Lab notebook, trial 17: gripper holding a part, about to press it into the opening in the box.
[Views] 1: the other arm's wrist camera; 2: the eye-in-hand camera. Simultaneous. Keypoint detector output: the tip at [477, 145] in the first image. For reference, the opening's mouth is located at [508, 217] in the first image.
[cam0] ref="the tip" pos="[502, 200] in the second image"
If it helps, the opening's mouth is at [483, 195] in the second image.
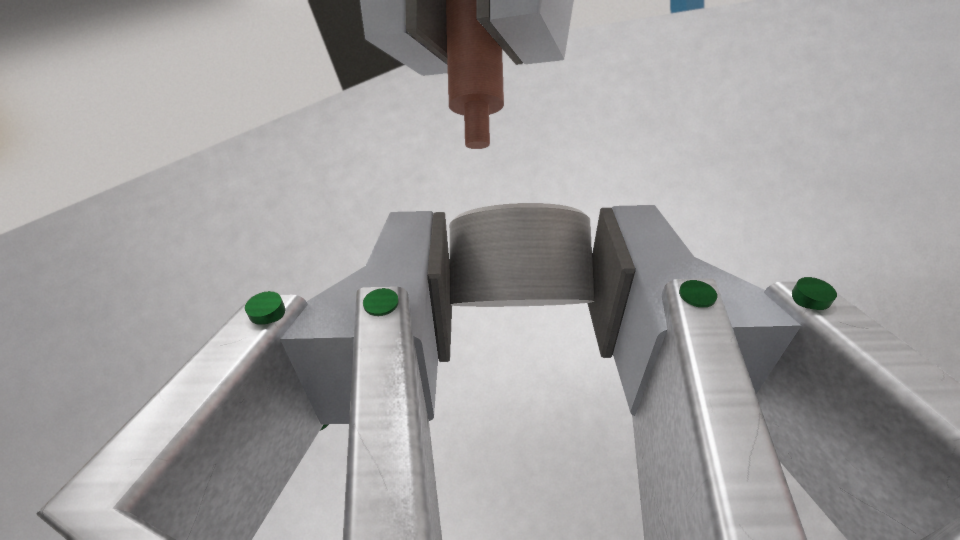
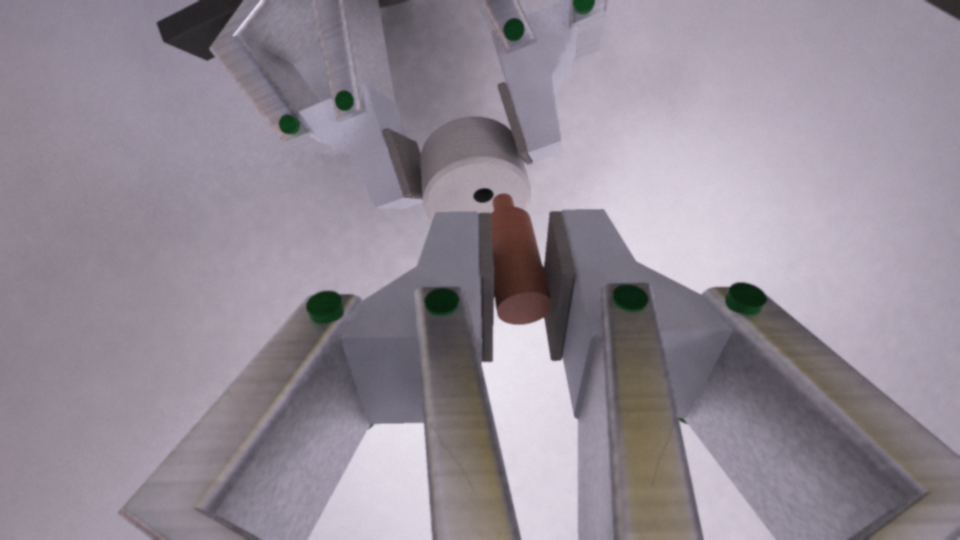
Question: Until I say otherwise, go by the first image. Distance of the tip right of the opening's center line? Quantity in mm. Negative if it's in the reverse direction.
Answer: -5.3

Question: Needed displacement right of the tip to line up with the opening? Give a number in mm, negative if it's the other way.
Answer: 5.3

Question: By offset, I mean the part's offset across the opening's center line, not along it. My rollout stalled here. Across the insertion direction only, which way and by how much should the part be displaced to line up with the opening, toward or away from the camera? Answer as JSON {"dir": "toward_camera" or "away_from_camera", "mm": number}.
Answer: {"dir": "away_from_camera", "mm": 7.8}

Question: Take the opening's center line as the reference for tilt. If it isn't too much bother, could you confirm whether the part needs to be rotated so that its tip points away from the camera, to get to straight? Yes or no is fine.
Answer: No

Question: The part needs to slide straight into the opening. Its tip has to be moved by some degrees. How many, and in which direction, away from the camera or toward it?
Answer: 3 degrees, toward the camera.
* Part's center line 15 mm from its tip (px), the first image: [475, 61]
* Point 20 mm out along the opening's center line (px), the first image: [505, 115]
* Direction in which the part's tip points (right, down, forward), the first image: [0.03, 1.00, -0.07]
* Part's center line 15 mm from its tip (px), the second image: [513, 253]
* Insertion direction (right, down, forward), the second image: [-0.12, -0.80, 0.59]
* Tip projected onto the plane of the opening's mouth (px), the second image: [495, 165]
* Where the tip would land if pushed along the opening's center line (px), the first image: [478, 208]

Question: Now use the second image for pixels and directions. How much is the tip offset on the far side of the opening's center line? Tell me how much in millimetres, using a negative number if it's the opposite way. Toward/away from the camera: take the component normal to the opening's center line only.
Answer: -8.5

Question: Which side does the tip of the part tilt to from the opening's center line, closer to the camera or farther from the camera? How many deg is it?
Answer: 3° farther

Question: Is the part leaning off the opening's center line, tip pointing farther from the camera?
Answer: Yes

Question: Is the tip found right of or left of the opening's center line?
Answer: Right

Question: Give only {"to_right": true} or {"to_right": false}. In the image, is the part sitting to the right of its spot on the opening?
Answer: {"to_right": true}
